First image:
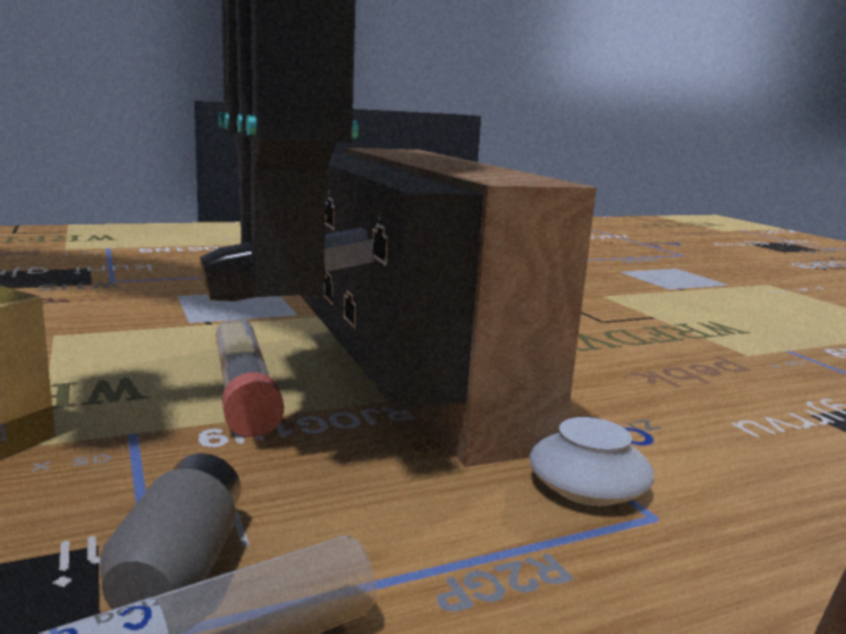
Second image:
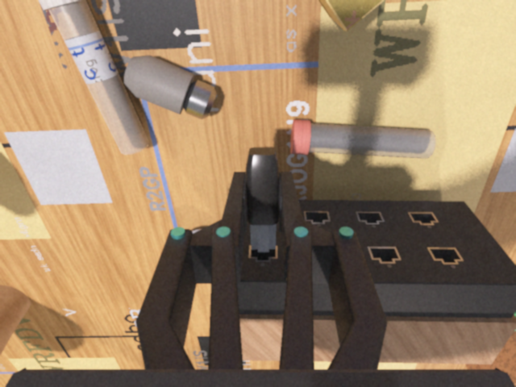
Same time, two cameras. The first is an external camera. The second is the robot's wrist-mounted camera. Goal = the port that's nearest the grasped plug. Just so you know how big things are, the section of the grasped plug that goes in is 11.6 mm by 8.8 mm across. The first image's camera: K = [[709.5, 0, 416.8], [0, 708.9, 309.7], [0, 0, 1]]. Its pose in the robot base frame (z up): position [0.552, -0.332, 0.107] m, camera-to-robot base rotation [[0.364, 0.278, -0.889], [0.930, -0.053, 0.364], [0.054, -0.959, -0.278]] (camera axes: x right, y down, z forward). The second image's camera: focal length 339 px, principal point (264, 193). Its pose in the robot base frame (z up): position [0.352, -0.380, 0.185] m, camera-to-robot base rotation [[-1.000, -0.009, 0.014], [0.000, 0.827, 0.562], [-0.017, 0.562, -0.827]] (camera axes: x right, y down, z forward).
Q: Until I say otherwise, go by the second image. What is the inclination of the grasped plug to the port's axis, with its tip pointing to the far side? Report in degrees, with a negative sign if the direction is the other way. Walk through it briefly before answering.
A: Tip at (263, 245)
30 mm back along its center line: (262, 188)
If it were straight, that would be at (263, 193)
The difference has a component of 6.3 px to the far side
At about 1.28 px/mm, that's 6.3 / 1.28 = 4.9 mm
Its back end leans asin(4.9 / 30) = 9° that way, so its tip points to the near side
Answer: -9

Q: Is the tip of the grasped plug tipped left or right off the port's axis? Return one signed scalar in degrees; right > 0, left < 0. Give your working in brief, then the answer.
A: Tip at (263, 245)
30 mm back along its center line: (262, 188)
If it were straight, that would be at (263, 193)
The difference has a component of 0.9 px left
At about 2.3 px/mm, that's 0.9 / 2.3 = 0.4 mm
Its back end leans asin(0.4 / 30) = 1° that way, so its tip points right
Answer: 1
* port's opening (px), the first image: (379, 246)
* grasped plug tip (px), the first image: (366, 247)
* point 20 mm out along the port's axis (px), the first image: (313, 247)
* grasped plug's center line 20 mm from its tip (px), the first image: (301, 259)
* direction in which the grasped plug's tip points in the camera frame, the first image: [0.92, -0.21, 0.33]
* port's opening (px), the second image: (263, 251)
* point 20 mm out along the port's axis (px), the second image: (263, 219)
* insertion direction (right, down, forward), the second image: [0.00, 0.83, 0.56]
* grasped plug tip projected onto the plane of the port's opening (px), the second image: (263, 251)
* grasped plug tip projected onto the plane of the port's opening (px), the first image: (379, 246)

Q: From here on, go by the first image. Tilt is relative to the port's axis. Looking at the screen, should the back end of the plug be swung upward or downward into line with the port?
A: upward
